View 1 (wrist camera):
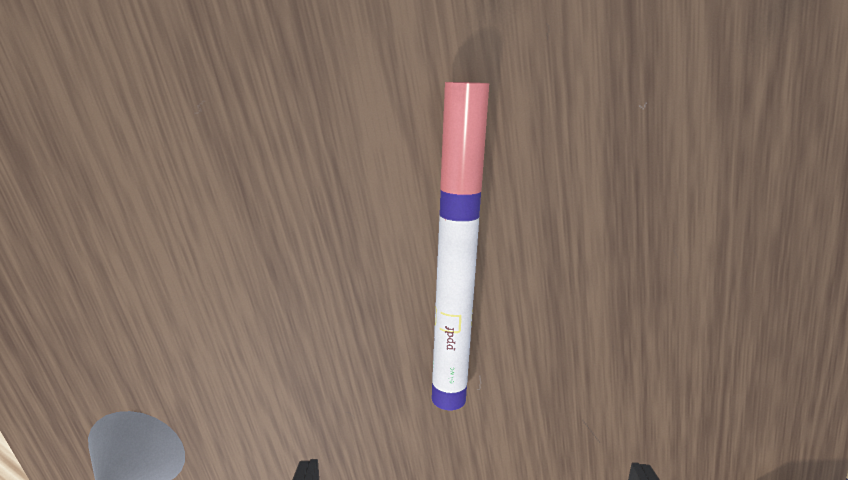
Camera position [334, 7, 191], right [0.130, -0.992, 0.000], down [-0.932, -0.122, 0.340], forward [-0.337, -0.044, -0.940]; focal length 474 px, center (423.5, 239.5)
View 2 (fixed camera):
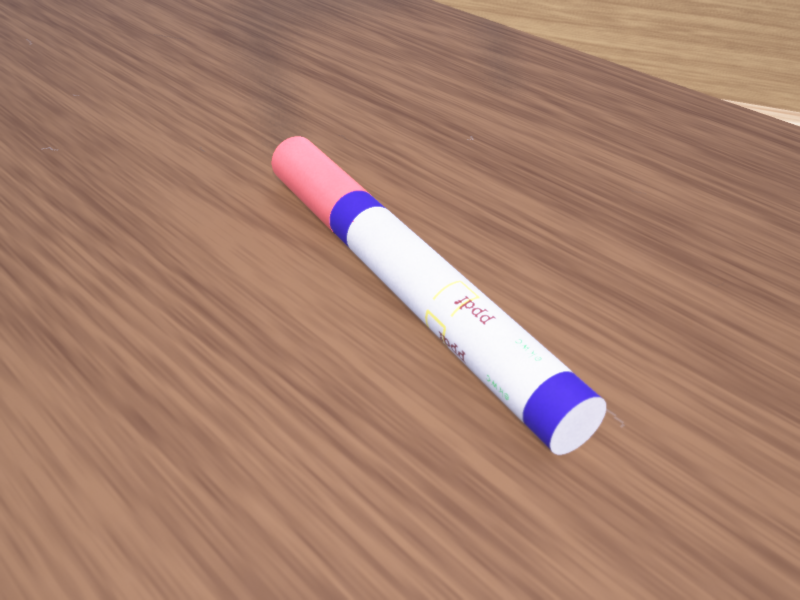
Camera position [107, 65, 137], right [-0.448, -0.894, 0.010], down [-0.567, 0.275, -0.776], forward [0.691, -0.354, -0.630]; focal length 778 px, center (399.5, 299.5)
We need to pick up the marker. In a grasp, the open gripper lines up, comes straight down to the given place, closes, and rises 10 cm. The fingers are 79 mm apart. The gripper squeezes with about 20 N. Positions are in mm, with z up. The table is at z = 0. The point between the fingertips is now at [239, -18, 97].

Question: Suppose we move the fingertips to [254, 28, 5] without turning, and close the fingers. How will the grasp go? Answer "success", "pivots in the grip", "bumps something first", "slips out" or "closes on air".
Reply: bumps something first

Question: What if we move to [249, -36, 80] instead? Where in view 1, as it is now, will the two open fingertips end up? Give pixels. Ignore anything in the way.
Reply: [397, 403] and [674, 406]

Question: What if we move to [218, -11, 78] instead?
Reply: [306, 470] and [561, 473]
